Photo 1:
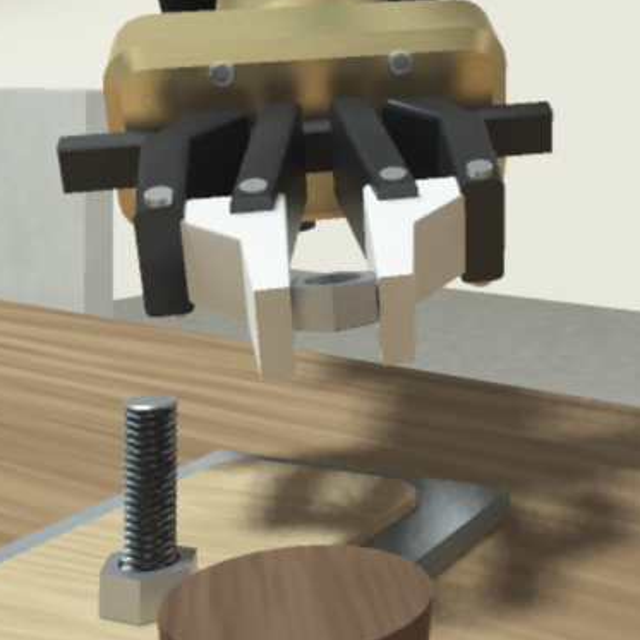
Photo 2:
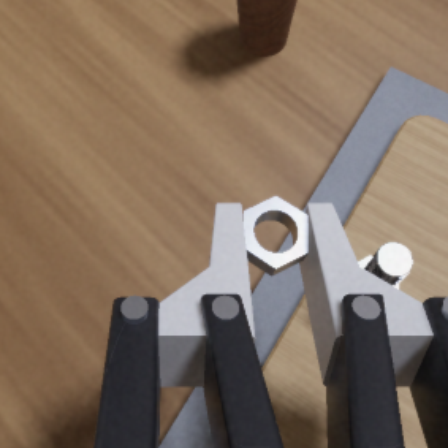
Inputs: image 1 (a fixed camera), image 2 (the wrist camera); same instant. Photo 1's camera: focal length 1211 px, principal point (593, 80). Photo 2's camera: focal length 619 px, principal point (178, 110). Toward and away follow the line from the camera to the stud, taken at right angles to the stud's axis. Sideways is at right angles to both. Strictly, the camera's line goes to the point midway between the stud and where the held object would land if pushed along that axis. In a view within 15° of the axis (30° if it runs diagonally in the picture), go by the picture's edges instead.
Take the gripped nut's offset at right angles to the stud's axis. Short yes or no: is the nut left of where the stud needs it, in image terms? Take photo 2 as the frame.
Yes

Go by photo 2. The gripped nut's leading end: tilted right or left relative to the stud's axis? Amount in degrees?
3.6° left

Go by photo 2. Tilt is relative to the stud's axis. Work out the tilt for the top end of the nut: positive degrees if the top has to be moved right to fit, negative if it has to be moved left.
-3.6°
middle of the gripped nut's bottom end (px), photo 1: (336, 322)
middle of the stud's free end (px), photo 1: (150, 400)
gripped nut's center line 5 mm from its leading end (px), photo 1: (334, 290)
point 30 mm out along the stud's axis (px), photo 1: (152, 201)
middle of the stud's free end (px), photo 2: (394, 259)
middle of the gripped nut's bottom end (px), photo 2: (271, 241)
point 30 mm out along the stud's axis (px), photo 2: (434, 214)
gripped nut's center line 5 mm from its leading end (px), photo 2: (274, 233)
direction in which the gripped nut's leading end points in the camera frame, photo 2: [0.00, 0.47, 0.88]
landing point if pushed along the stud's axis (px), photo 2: (268, 255)
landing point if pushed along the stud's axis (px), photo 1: (336, 392)
